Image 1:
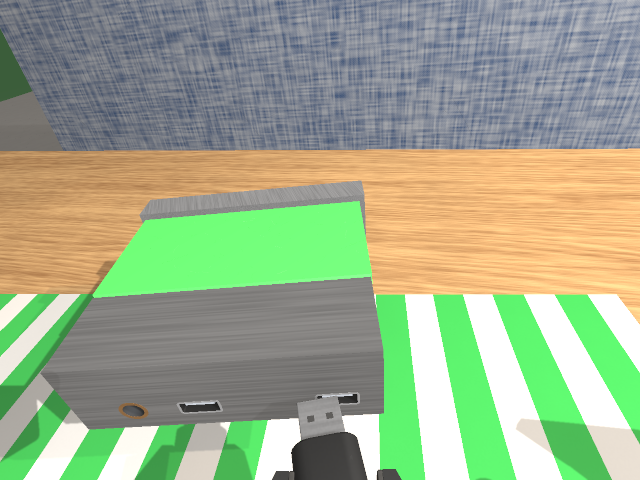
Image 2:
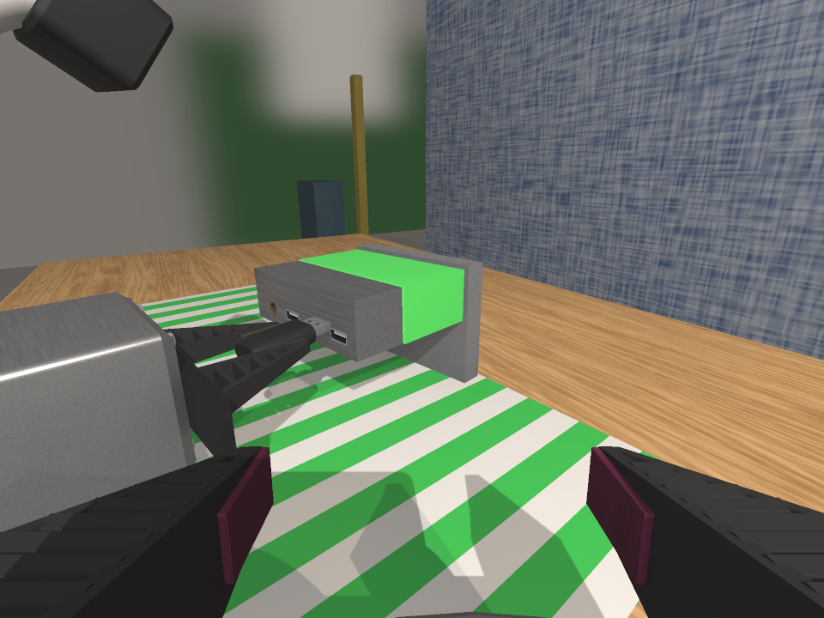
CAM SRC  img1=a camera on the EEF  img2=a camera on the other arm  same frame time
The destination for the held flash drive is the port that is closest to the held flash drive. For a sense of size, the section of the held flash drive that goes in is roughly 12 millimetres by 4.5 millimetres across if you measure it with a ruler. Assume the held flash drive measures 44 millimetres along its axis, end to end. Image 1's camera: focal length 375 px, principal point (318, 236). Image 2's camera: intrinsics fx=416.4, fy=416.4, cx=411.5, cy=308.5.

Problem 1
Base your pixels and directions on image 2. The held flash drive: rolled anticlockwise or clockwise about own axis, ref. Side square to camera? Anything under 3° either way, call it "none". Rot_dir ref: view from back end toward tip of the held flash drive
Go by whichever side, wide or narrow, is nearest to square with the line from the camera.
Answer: Clockwise
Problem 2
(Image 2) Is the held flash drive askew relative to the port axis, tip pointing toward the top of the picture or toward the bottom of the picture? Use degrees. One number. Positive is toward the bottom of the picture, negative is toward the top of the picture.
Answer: -4
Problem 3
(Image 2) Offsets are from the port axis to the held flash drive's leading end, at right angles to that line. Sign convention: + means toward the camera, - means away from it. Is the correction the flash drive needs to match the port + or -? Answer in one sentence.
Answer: The correction is +.
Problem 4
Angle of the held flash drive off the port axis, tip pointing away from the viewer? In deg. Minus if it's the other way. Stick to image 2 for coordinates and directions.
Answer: 9
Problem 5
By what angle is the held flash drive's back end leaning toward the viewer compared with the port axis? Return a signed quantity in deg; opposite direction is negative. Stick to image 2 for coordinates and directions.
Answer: 9
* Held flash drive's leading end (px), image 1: (317, 402)
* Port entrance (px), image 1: (337, 399)
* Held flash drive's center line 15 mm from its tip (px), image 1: (326, 455)
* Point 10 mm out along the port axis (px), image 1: (338, 431)
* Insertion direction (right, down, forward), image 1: [0.00, -0.57, 0.82]
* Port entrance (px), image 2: (338, 336)
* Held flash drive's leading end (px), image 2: (322, 323)
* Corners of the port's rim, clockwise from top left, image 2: (330, 328), (345, 335), (346, 344), (331, 337)
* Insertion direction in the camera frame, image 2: [0.70, -0.23, 0.68]
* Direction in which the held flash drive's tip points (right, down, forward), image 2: [0.57, -0.27, 0.78]
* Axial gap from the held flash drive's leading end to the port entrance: 0.0051 m
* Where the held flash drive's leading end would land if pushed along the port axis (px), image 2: (330, 320)
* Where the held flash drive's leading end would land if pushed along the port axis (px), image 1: (317, 387)
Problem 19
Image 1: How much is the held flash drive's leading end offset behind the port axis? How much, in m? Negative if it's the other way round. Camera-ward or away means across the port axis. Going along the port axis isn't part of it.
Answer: -0.0065
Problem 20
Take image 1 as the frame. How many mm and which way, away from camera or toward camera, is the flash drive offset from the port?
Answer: 6.5 mm toward the camera.
